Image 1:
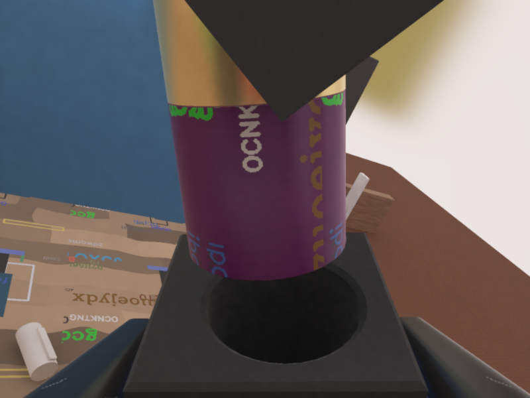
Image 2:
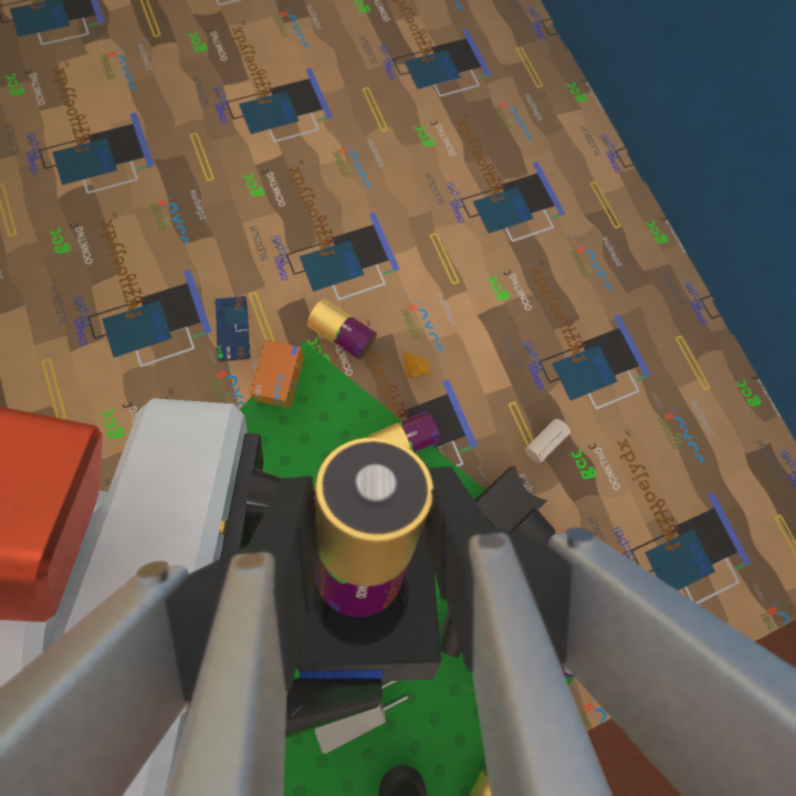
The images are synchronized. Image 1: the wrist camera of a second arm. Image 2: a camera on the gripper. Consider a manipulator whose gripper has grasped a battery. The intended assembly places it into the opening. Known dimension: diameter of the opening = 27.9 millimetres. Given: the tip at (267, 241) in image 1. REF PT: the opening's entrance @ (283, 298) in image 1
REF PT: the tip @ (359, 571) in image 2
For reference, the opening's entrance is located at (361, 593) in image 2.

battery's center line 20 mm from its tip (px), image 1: (258, 122)
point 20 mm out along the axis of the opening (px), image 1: (283, 200)
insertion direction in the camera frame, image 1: [0.02, 0.89, 0.45]
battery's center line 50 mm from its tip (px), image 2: (375, 484)
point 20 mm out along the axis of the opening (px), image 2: (358, 572)
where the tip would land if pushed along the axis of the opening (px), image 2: (360, 584)
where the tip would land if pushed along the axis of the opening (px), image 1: (268, 299)
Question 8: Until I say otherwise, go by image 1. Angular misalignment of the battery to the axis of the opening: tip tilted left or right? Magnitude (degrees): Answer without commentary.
right, 3°
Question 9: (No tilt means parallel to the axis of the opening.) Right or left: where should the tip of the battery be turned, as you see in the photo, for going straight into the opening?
left
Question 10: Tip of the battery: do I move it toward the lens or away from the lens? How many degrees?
Away from the lens, 7°
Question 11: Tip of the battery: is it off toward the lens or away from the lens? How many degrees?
Toward the lens, 7°
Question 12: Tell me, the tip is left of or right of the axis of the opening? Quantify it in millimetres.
left, 2.7 mm
